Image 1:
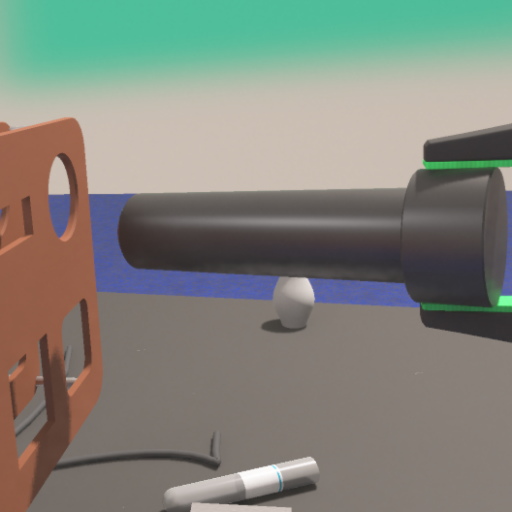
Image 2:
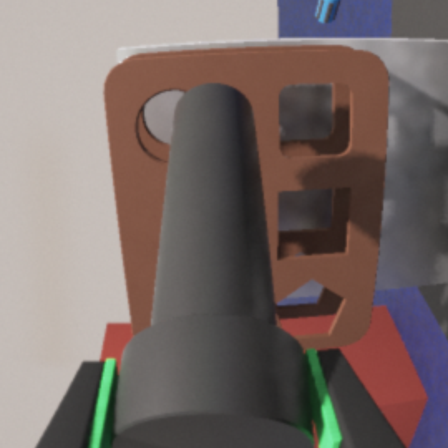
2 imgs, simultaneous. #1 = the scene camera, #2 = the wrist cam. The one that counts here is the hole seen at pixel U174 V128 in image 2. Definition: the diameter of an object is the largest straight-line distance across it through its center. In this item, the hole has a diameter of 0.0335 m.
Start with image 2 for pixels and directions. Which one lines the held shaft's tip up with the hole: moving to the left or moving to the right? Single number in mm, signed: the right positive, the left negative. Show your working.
Tip at (213, 115), hole at (174, 128)
Gap along the axis ≈ 26.4 mm
Pushed straight in, it lands at (211, 103)
Its miss has a component of 36.2 px to the right
Scale that way ≈ 2.27 px/mm
Offset = 36.2 / 2.27 = 15.9 mm
Answer: -15.9
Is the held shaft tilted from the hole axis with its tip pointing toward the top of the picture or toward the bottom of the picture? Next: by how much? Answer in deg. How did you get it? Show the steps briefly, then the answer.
Tip at (213, 115)
50 mm back along its center line: (214, 199)
If it were straight, that would be at (220, 148)
The difference has a component of 54.3 px toward the bottom of the picture
At about 3.15 px/mm, that's 54.3 / 3.15 = 17.2 mm
Its back end leans asin(17.2 / 50) = 20° that way, so its tip points toward the top of the picture
Answer: up, 20°
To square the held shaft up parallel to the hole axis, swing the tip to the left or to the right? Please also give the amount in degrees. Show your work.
Tip at (213, 115)
50 mm back along its center line: (214, 199)
If it were straight, that would be at (220, 148)
The difference has a component of 4.7 px to the left
At about 3.31 px/mm, that's 4.7 / 3.31 = 1.4 mm
Its back end leans asin(1.4 / 50) = 2° that way, so its tip points to the right
Answer: left, 2°
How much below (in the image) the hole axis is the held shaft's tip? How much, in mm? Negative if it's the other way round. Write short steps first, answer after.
Tip at (213, 115), hole at (174, 128)
Gap along the axis ≈ 26.4 mm
Pushed straight in, it lands at (211, 103)
Its miss has a component of 24.7 px toward the top of the picture
Scale that way ≈ 2.22 px/mm
Offset = 24.7 / 2.22 = 11.1 mm
Answer: -11.1
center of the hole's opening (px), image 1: (64, 197)
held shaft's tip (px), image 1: (136, 231)
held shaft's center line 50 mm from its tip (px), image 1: (248, 232)
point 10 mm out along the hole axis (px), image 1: (87, 196)
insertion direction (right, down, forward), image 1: [-0.96, 0.01, 0.29]
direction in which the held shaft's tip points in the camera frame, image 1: [-0.80, -0.02, 0.60]
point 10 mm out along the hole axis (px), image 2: (174, 133)
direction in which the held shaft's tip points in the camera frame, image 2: [0.05, -0.65, 0.76]
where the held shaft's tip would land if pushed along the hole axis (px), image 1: (75, 231)
